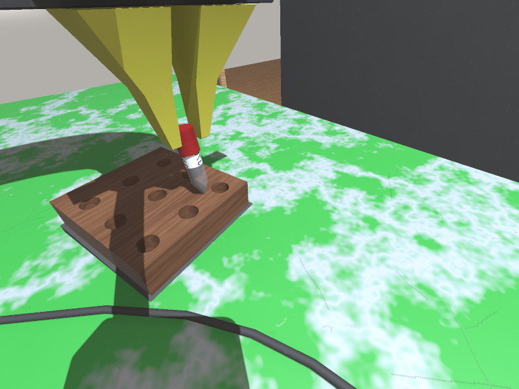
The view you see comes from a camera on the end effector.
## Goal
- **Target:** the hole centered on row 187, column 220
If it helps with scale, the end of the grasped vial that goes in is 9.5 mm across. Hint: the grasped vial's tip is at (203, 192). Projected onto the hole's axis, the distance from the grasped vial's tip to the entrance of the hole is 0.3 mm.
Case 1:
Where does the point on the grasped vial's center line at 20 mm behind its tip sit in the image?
(193, 163)

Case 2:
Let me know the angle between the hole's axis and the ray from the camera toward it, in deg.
53

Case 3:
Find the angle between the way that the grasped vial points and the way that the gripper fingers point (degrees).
9

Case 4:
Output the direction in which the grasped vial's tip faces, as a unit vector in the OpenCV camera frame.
[0.14, 0.80, 0.59]

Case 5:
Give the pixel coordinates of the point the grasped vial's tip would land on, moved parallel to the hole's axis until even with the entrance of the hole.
(203, 192)

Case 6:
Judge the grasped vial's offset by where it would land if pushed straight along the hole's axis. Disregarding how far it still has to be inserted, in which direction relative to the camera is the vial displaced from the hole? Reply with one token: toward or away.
toward

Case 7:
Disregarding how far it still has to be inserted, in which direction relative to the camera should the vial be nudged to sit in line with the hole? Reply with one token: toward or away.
away

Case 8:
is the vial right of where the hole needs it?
no

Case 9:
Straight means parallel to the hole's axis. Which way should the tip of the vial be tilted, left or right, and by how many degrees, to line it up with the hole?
Left, 7 degrees

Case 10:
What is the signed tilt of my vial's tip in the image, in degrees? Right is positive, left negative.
7°

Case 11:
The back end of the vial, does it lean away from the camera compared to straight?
Yes

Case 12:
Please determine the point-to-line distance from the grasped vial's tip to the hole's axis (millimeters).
10.5

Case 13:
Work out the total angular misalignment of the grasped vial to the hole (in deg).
8
